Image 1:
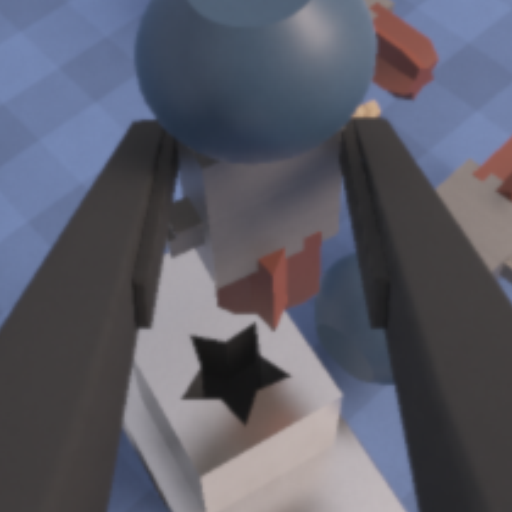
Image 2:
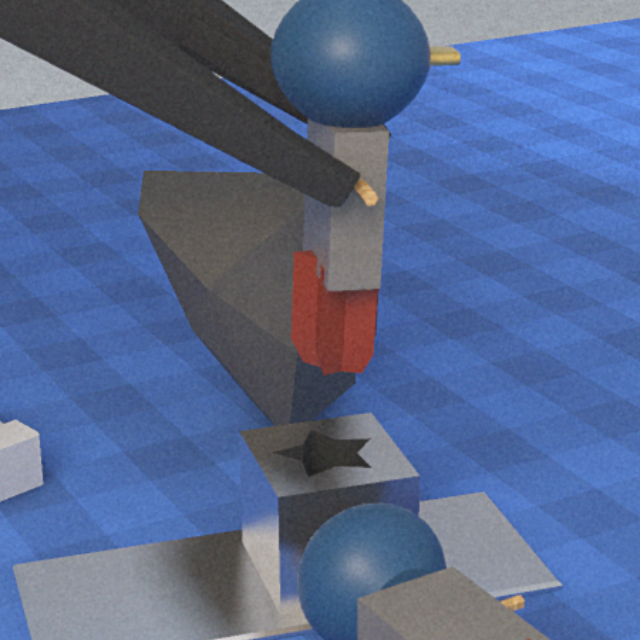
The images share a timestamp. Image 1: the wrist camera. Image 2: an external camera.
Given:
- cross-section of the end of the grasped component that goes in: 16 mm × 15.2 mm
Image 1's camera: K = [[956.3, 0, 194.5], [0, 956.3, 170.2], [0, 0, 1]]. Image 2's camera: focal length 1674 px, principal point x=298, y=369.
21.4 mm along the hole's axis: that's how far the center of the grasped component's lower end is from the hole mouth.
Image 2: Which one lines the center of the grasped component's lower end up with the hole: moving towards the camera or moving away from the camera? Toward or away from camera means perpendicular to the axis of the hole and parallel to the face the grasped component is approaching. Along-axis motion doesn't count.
Away
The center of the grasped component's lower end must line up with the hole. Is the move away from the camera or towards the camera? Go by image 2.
Away
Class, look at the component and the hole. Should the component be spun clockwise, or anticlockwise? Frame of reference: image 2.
anticlockwise
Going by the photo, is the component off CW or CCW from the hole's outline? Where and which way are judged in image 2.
It's off 4° CW.
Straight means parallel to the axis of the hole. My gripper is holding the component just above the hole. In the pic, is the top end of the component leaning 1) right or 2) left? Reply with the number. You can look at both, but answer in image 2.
1
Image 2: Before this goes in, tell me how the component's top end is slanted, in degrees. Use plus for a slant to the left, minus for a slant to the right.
-3°
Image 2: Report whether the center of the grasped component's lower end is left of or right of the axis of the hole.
Right
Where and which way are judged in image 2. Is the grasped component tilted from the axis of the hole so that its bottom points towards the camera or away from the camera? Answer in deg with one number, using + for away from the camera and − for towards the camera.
-1
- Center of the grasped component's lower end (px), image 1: x=266, y=298
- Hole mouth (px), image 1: x=232, y=370
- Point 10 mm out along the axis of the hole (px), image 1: x=231, y=346
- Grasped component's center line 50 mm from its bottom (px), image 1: x=256, y=89
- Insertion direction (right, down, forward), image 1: [0.05, 0.57, 0.82]
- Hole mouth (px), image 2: x=326, y=452
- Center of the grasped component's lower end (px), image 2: x=336, y=363
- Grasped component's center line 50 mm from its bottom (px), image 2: x=348, y=93
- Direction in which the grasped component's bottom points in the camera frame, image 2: [-0.03, 0.92, 0.39]
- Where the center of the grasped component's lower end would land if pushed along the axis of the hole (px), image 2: x=336, y=468
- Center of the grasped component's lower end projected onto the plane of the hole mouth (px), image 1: x=265, y=353
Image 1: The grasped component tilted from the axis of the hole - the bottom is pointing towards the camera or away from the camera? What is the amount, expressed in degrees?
Towards, 2 degrees
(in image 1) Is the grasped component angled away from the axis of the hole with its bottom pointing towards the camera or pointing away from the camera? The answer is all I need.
Towards
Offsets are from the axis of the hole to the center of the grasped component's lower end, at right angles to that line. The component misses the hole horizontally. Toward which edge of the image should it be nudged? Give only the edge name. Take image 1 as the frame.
left
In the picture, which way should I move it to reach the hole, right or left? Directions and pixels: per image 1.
left
